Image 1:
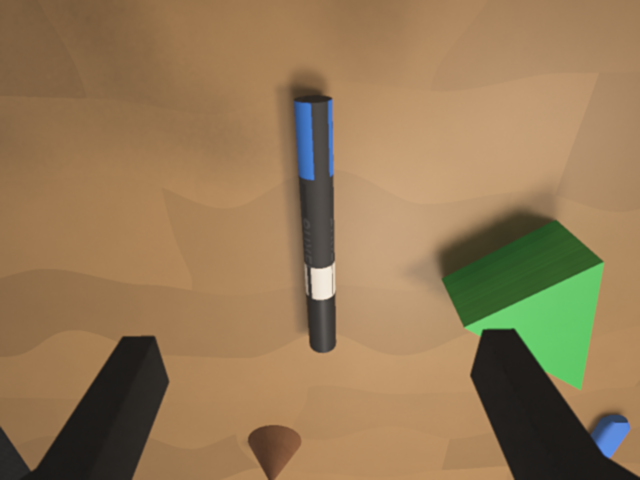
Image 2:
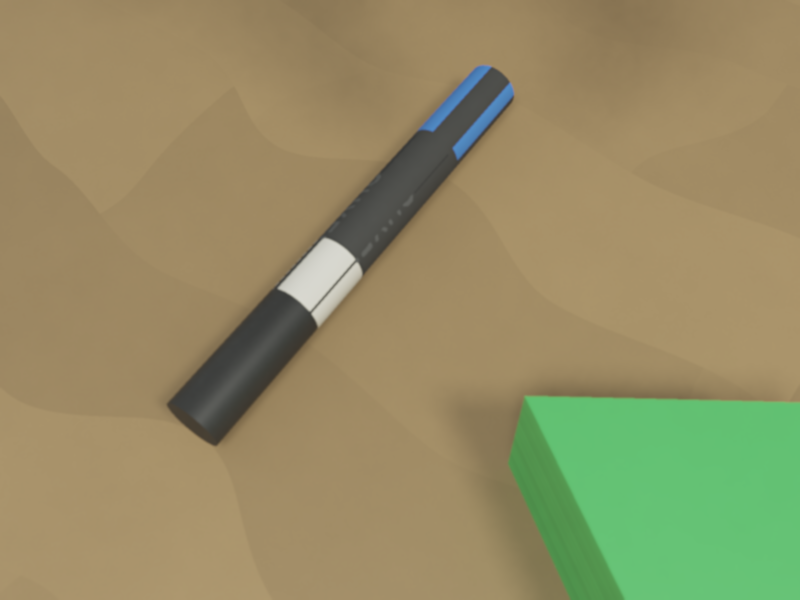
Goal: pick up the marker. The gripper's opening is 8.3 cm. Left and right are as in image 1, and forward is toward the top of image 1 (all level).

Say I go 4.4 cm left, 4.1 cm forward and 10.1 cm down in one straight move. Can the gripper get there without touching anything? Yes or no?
No
